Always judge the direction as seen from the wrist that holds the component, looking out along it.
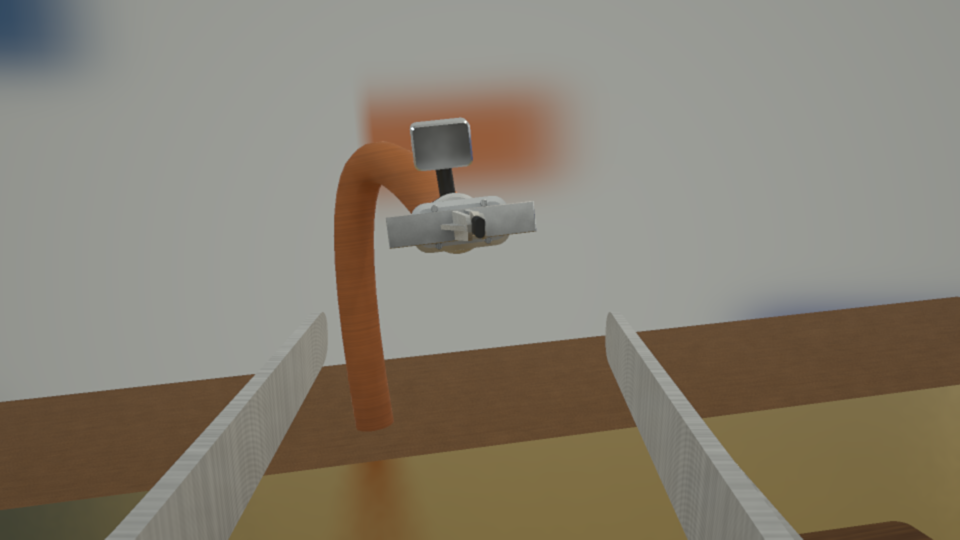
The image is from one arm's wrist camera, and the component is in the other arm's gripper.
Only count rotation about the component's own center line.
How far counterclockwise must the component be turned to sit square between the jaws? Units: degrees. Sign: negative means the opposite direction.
-7
